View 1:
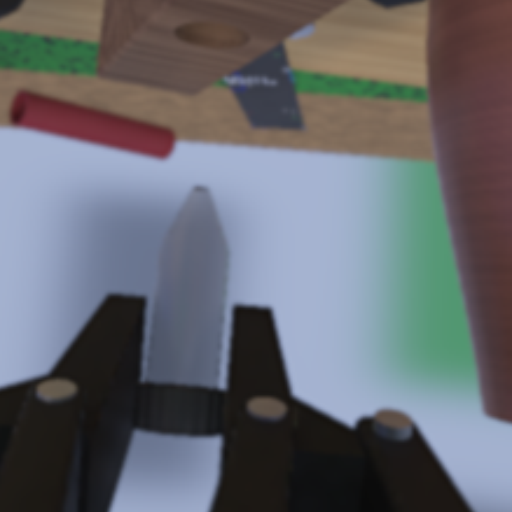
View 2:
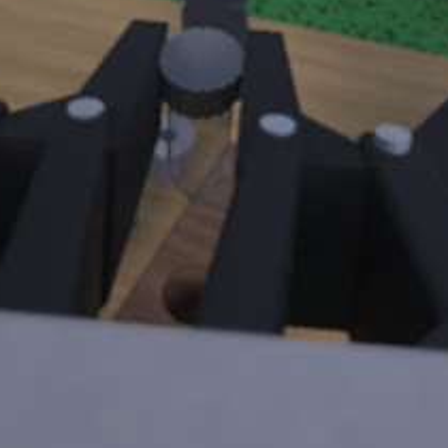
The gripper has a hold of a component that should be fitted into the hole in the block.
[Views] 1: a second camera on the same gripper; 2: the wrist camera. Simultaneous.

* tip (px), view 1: (201, 188)
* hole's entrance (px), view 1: (211, 35)
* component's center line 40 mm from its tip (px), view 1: (178, 417)
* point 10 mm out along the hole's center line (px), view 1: (207, 87)
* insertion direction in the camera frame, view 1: [0.08, -0.98, 0.19]
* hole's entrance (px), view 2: (192, 293)
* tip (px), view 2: (196, 198)
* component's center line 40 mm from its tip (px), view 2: (201, 66)
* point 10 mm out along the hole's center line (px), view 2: (193, 266)
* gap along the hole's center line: 2.8 cm
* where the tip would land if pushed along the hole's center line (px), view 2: (193, 278)
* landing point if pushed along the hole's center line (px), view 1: (214, 42)
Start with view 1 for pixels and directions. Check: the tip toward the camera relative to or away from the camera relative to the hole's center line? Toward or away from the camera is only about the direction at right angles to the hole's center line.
away
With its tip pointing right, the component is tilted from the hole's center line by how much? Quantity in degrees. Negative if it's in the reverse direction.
1
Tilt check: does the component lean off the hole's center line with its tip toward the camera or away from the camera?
away
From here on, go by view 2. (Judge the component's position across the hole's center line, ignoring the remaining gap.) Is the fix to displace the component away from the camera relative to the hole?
No
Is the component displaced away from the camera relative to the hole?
Yes
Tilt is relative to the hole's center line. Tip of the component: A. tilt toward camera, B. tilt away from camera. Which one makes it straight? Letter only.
A
